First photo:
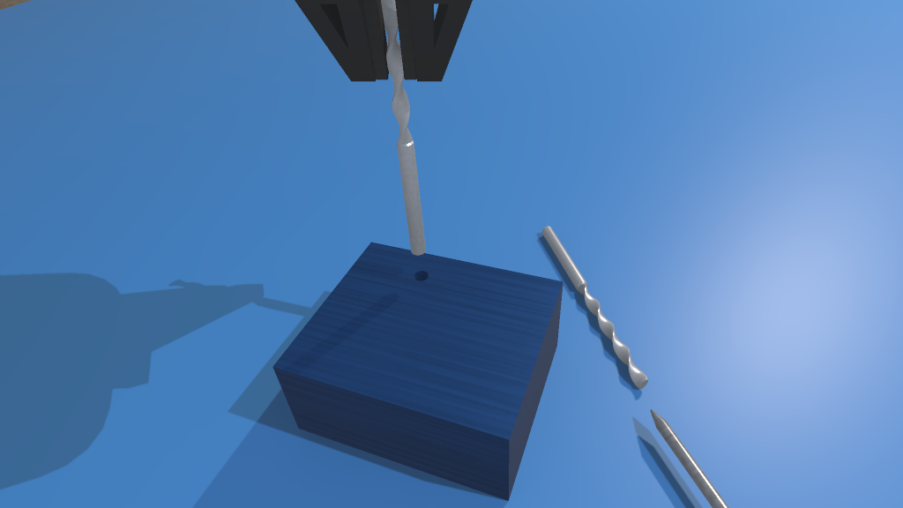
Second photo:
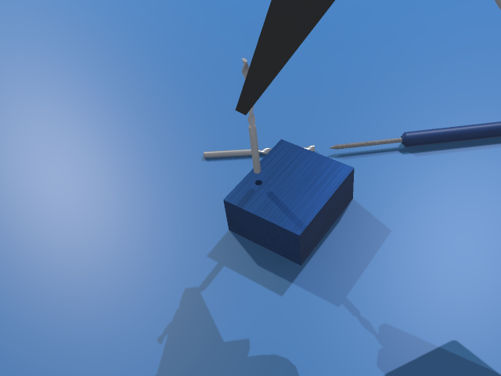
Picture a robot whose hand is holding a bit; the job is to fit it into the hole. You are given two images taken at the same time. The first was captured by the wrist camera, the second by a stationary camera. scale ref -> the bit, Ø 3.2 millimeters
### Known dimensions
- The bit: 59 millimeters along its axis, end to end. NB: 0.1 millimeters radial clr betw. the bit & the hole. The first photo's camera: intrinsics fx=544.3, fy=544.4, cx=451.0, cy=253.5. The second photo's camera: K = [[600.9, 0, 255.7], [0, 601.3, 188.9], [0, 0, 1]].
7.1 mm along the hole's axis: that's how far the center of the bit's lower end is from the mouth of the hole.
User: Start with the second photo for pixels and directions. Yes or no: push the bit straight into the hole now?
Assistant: Yes. It's lined up and straight, so slide it straight in.
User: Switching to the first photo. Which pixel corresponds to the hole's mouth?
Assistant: [421, 275]
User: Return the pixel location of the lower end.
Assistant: [418, 251]
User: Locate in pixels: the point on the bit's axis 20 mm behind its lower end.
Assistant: [408, 172]
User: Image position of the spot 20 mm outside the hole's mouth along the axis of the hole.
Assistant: [411, 202]
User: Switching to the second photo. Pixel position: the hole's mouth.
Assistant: [258, 182]
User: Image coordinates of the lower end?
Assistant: [257, 171]
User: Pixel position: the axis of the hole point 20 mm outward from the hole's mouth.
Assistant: [254, 150]
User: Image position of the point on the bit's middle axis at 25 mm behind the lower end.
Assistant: [252, 129]
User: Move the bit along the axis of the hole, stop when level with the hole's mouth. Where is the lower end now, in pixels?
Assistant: [258, 182]
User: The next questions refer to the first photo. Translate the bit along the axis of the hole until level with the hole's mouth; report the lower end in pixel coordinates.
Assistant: [421, 275]
